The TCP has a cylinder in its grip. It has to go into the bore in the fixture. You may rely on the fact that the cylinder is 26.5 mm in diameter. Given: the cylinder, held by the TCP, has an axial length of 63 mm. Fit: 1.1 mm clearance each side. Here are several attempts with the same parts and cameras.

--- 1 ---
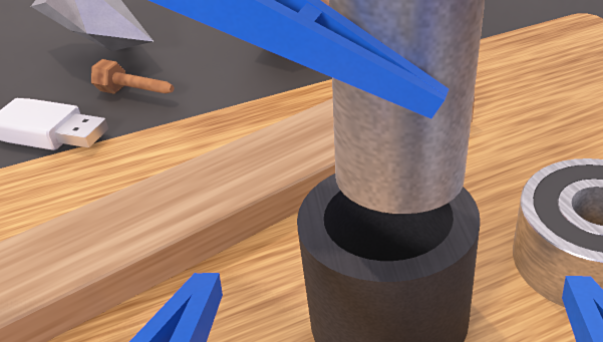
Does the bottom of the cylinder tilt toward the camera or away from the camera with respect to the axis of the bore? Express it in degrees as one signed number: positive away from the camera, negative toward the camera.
-3.1
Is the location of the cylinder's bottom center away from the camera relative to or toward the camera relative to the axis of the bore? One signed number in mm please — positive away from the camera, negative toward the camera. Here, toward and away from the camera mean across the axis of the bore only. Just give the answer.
-1.7
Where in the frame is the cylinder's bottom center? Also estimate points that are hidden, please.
(399, 174)
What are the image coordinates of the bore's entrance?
(388, 215)
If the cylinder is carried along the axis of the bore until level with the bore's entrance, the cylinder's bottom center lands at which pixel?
(399, 220)

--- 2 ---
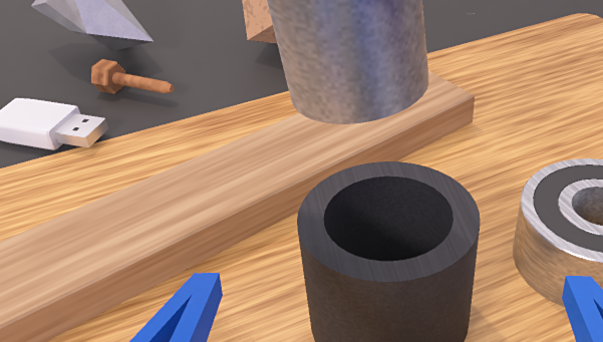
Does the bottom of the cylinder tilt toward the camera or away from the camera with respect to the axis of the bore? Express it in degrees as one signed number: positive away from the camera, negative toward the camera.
-1.8
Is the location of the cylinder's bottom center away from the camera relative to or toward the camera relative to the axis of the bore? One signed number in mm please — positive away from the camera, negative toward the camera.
1.5
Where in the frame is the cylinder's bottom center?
(359, 86)
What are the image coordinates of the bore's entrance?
(388, 215)
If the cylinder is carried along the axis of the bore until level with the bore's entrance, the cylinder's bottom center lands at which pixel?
(365, 211)

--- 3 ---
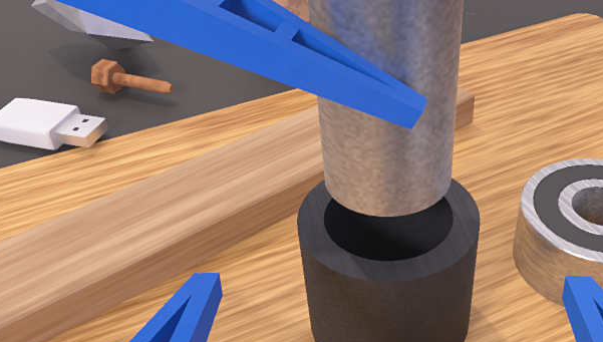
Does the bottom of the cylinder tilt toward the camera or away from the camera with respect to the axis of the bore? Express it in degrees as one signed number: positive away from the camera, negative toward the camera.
0.0
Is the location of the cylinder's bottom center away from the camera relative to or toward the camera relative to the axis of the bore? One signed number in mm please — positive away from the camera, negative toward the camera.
0.0
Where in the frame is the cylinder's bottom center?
(387, 175)
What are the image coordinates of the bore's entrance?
(388, 215)
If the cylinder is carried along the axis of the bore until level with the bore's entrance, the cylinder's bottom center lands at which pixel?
(388, 215)

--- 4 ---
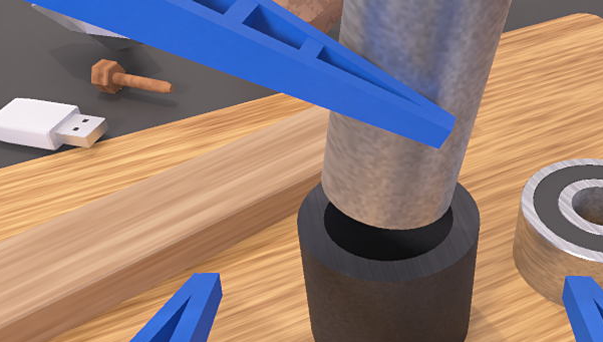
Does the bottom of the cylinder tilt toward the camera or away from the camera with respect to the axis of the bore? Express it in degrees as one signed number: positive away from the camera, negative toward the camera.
0.0
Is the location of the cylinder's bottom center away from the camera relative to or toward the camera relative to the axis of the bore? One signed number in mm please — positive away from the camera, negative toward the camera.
-5.7
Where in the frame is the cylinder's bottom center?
(386, 184)
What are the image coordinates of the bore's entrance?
(388, 215)
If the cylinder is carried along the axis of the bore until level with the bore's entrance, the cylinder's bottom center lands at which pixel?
(387, 233)

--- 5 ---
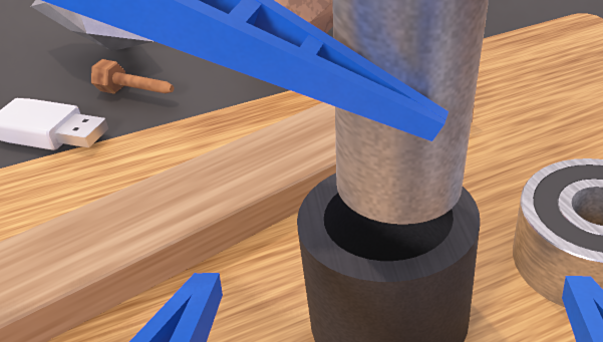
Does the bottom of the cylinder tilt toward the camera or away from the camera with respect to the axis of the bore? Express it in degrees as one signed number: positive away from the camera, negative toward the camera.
0.0
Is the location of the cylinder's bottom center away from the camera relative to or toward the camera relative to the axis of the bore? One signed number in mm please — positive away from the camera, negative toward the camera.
0.1
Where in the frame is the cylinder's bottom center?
(399, 182)
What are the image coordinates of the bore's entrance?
(388, 215)
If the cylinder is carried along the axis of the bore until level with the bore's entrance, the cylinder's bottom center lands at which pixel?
(399, 215)

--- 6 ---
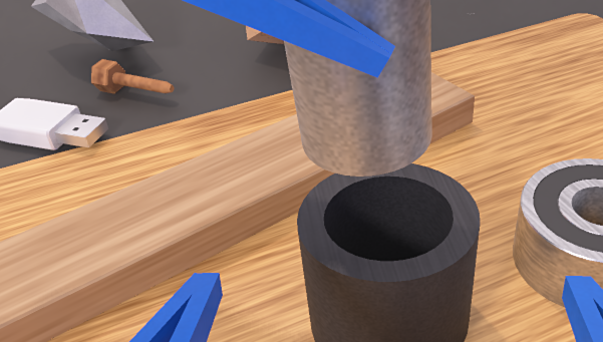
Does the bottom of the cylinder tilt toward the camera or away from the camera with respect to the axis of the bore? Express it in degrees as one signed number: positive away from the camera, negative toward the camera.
1.3
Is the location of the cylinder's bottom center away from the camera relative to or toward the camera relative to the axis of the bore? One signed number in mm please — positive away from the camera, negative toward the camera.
2.6
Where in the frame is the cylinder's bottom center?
(366, 135)
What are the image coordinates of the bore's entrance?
(388, 215)
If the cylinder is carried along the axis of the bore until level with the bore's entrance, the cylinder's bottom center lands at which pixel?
(369, 208)

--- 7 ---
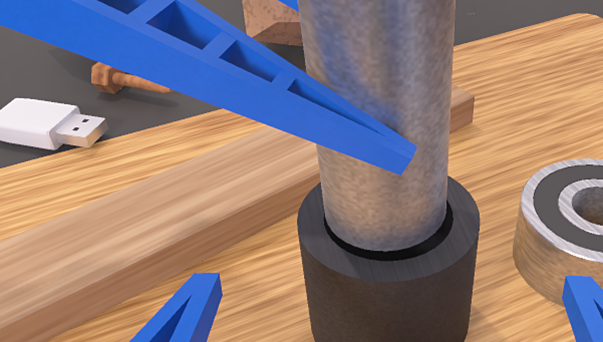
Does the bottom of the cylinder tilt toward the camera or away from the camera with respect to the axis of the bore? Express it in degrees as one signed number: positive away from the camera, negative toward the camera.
2.2
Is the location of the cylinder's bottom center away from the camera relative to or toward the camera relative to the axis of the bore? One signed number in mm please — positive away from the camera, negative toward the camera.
0.1
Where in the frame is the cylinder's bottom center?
(385, 207)
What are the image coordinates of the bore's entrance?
(388, 215)
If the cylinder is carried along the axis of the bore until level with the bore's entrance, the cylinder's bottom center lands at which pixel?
(385, 215)

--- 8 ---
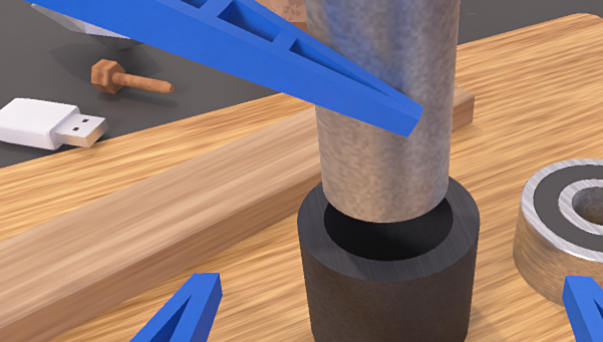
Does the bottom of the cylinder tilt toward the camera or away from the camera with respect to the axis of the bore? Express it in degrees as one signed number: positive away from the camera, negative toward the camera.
0.0
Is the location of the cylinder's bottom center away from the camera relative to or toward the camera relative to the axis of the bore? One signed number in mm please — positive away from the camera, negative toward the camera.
0.1
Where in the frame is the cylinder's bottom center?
(385, 181)
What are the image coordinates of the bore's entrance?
(388, 215)
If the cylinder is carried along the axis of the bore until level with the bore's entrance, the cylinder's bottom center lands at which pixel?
(385, 215)
